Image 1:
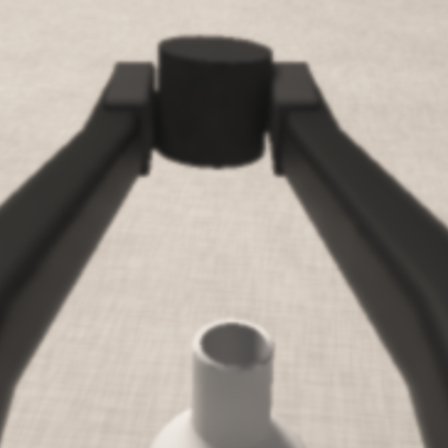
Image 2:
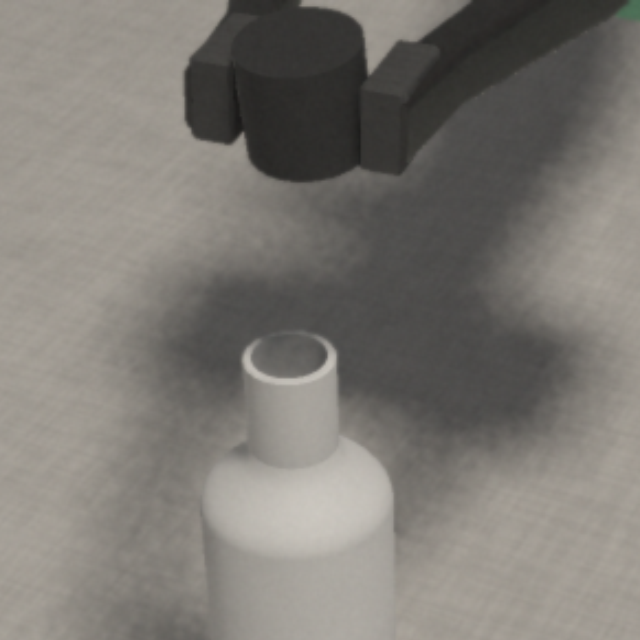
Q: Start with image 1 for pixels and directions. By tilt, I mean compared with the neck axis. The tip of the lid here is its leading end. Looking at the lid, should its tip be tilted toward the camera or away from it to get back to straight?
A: away
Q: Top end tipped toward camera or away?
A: away
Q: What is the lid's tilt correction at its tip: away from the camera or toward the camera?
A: The tip needs 5° away from the camera.
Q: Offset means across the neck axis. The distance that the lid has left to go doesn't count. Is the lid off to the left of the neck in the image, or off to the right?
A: It's off to the left.
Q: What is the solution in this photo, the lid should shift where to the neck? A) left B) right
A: B
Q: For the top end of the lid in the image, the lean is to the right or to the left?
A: right
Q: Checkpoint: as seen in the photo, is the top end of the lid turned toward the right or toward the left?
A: right
